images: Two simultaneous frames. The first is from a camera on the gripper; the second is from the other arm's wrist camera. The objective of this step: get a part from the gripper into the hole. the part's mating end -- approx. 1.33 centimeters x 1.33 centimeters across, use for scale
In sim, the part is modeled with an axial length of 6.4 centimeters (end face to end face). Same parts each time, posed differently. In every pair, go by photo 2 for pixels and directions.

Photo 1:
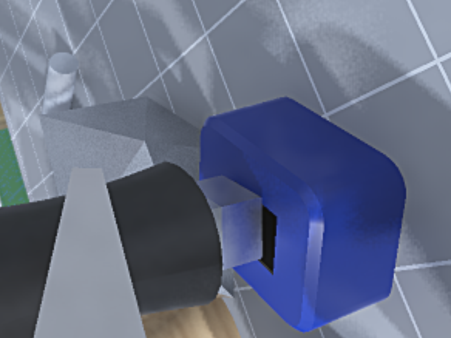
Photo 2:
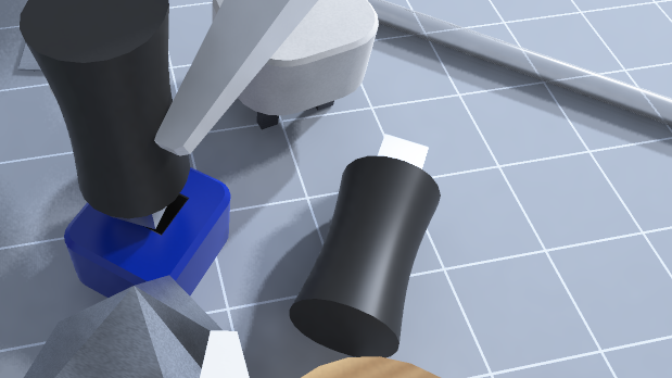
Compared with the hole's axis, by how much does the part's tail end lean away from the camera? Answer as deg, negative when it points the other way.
2
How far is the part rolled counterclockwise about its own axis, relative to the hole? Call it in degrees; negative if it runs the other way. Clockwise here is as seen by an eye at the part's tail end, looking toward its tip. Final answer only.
10
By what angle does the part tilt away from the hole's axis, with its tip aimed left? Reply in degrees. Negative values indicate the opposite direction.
-3
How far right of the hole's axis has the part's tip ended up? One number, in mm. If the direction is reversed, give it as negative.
-3
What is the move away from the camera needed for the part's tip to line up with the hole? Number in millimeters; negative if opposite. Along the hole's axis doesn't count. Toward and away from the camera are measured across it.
0

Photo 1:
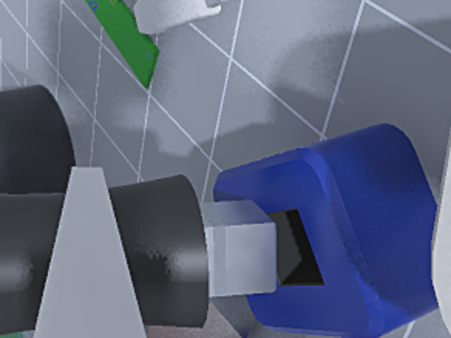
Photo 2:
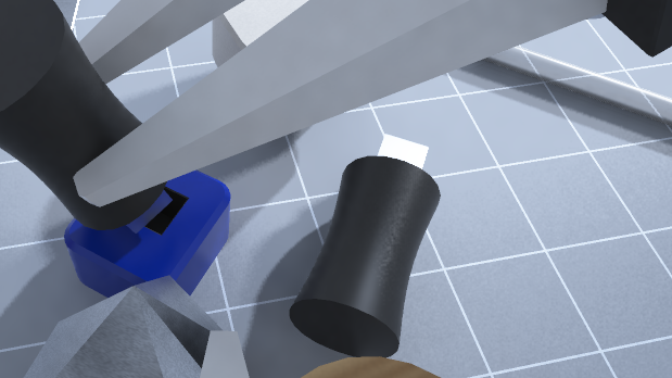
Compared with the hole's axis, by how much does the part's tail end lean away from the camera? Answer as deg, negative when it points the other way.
-4
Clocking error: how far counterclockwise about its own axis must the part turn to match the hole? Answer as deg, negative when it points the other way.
22
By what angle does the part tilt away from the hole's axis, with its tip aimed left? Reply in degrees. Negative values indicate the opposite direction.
-20
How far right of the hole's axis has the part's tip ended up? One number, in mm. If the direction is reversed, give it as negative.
-3
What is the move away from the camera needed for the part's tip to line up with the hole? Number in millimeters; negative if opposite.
1

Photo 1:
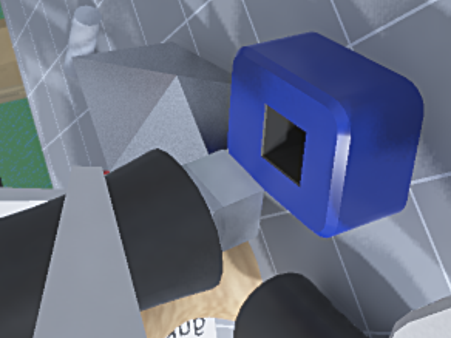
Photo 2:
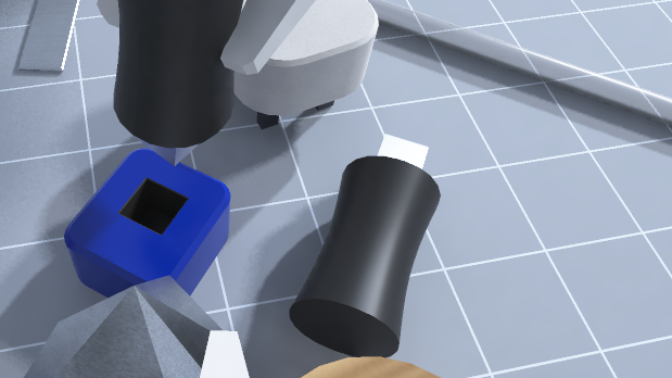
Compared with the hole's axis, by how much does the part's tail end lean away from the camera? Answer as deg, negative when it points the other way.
-3
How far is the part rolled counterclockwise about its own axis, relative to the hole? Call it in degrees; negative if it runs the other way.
-9
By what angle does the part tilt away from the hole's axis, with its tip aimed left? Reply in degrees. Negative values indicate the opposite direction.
5
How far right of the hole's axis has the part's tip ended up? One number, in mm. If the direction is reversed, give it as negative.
7
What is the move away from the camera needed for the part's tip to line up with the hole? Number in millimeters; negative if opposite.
-8
